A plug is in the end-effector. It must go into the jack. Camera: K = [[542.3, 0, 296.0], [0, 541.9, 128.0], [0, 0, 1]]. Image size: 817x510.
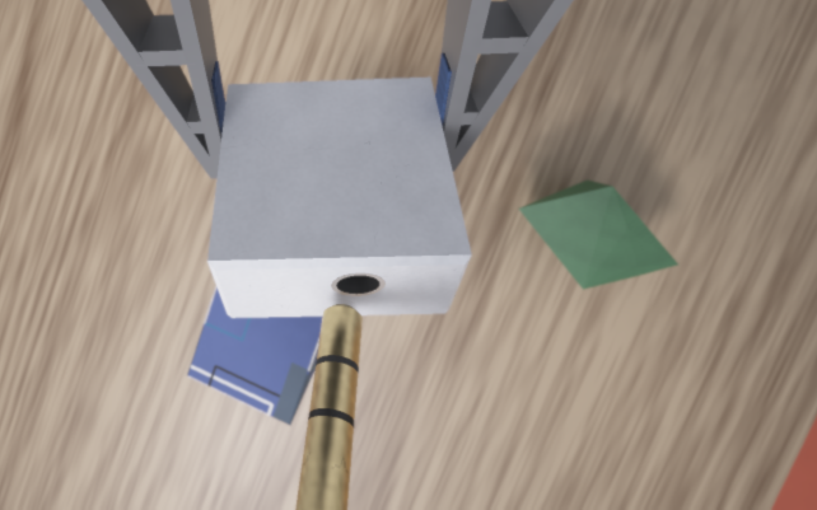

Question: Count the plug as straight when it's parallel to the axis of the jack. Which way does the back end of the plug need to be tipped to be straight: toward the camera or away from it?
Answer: The back end needs to be tipped away from the camera.
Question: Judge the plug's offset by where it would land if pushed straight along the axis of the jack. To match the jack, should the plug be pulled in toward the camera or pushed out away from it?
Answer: Pulled in
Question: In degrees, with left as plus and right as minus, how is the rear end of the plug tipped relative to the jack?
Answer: +8°
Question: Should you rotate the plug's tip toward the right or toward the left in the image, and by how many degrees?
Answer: Toward the left, 8°
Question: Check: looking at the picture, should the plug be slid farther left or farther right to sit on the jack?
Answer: Farther right
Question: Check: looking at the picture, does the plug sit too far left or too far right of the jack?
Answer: Too far left
